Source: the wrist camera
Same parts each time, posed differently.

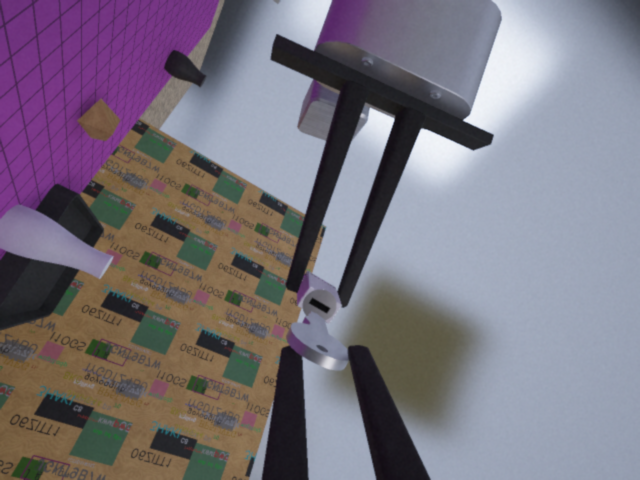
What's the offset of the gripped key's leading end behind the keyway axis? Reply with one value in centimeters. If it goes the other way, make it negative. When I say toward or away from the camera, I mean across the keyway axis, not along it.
-0.29
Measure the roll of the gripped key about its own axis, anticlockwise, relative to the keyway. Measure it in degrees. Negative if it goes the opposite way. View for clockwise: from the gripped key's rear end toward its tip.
+6
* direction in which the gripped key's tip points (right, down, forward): [-0.08, -0.13, 0.99]

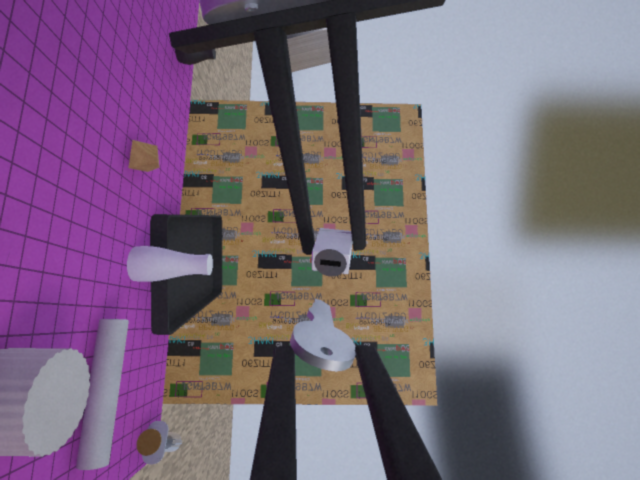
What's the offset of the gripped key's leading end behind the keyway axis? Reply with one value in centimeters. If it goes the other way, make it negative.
+0.04
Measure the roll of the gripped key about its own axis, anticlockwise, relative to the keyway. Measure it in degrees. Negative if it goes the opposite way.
-16
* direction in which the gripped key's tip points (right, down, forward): [-0.07, -0.30, 0.95]

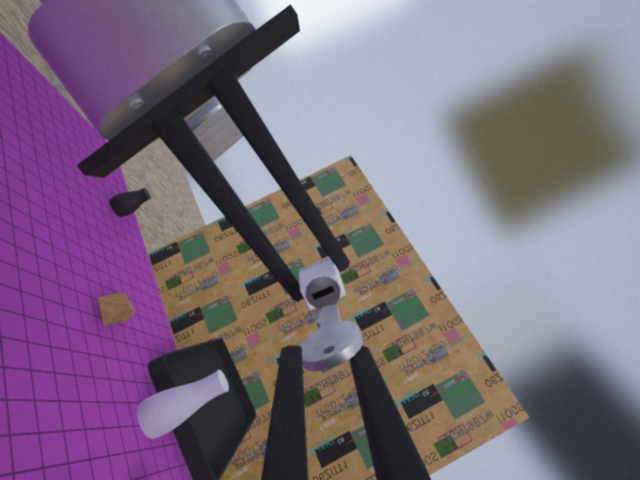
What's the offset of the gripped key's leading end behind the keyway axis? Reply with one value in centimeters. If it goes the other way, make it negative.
+0.15
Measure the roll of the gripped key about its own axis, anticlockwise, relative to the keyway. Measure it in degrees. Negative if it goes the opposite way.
0
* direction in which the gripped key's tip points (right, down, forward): [-0.02, -0.21, 0.98]

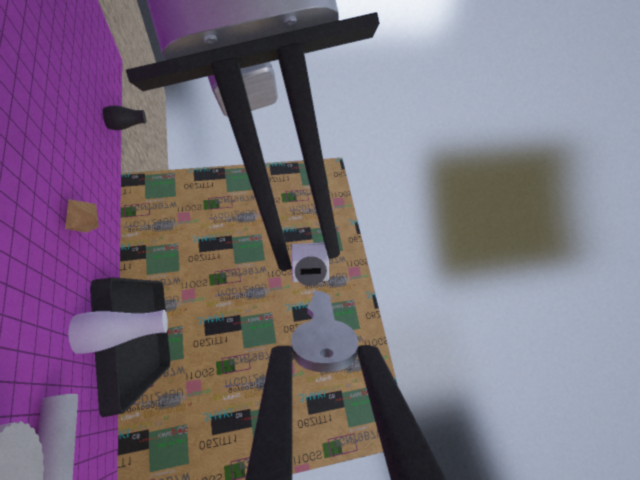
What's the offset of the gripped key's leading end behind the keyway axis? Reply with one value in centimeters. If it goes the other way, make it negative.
-0.33
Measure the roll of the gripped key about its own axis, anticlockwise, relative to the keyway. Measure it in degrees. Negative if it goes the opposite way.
-2
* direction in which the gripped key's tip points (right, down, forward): [-0.09, -0.41, 0.91]

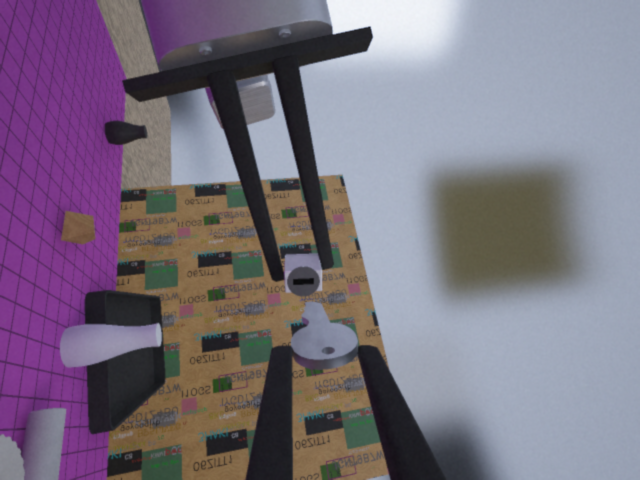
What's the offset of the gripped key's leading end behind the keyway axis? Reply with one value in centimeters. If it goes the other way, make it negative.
-0.09
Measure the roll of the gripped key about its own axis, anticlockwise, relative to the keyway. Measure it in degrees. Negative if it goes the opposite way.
+3
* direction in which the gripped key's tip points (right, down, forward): [-0.20, -0.27, 0.94]

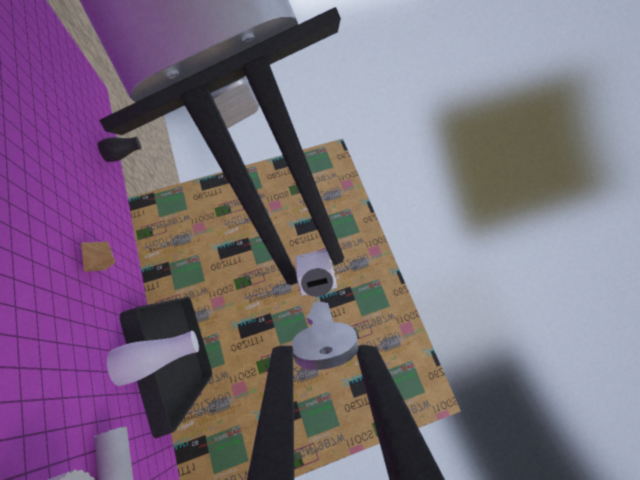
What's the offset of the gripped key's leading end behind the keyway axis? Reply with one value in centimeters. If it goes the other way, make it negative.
-0.46
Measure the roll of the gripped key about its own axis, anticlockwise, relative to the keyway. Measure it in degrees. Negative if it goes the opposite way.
-2
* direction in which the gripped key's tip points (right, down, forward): [-0.10, -0.26, 0.96]

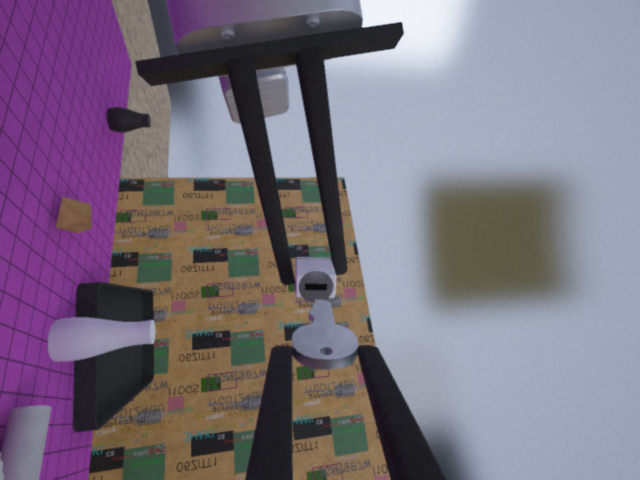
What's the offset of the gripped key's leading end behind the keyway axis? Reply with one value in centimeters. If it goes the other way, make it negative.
0.00
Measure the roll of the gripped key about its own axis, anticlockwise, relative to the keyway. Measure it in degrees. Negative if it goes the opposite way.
0
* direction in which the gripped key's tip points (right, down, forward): [-0.07, -0.30, 0.95]

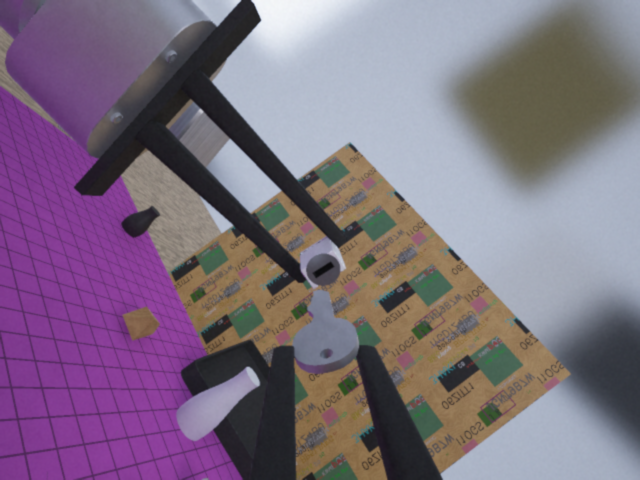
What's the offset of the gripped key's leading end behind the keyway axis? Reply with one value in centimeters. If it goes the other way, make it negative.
+0.17
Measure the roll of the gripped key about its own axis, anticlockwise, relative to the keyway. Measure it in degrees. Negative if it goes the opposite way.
-19
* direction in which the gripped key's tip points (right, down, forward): [-0.10, -0.42, 0.90]
